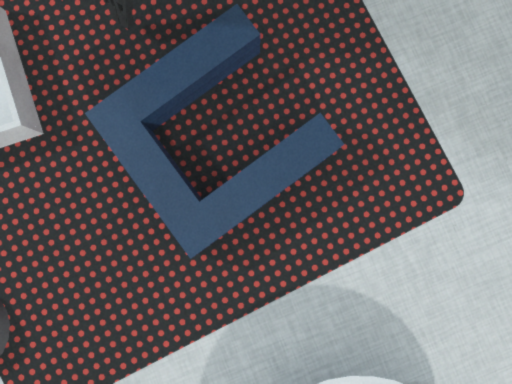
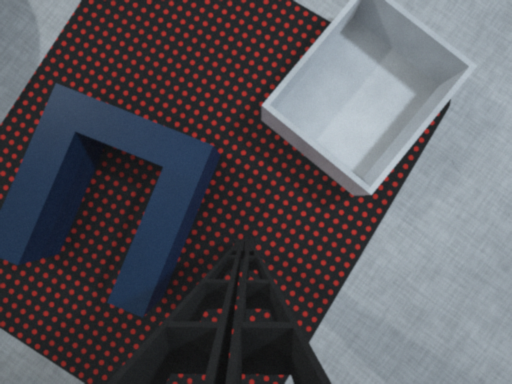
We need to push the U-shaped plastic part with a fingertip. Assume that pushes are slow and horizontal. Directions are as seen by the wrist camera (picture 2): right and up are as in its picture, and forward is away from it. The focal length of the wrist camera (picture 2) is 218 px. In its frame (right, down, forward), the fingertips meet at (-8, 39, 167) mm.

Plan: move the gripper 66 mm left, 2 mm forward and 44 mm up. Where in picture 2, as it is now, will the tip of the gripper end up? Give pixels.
(160, 186)

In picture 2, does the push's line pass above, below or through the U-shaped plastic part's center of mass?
Above it

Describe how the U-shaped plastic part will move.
It slides, and turns counterclockwise by about 5° (seen from above).
